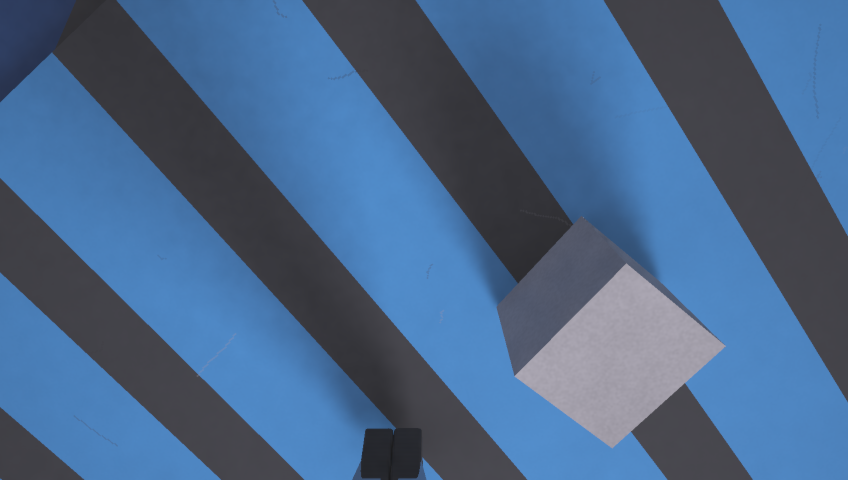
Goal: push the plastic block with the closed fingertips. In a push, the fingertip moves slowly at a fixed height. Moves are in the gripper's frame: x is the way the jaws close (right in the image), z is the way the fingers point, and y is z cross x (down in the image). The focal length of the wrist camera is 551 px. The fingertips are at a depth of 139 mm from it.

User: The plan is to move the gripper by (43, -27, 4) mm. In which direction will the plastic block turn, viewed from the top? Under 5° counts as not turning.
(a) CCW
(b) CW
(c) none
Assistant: a
